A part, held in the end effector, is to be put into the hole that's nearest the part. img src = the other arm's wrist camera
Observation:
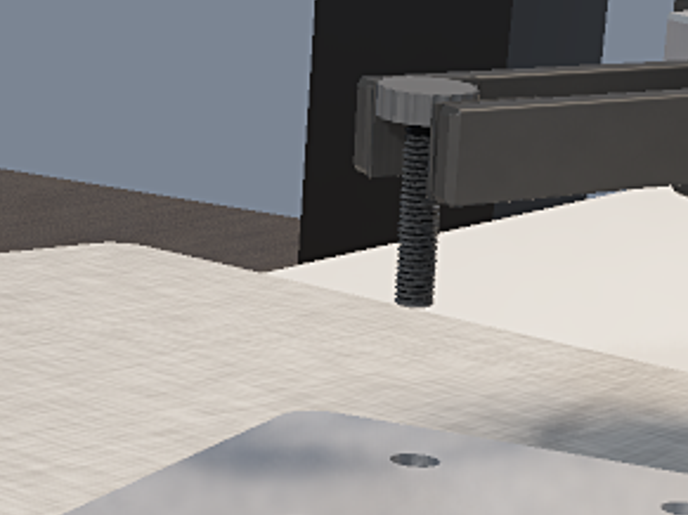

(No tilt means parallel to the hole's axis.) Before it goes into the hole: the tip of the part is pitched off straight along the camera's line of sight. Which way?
Away from the lens

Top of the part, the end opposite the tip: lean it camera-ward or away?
Away

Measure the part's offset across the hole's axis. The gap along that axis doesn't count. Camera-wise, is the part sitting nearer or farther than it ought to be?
farther

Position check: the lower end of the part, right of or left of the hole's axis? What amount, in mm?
Left, 2.1 mm

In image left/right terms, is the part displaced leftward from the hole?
Yes

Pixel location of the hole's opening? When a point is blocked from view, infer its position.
[415, 460]

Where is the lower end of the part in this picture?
[413, 303]

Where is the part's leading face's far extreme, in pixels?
[414, 297]

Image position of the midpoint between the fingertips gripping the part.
[400, 141]

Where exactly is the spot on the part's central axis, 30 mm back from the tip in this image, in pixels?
[427, 97]

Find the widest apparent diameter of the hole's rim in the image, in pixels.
51 px

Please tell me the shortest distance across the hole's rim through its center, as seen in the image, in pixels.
13 px

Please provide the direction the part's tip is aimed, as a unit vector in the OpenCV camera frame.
[-0.07, 0.92, 0.38]

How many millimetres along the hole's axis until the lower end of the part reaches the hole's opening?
22.7 mm

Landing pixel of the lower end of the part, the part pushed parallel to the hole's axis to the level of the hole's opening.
[401, 452]

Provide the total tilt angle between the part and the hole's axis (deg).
5°
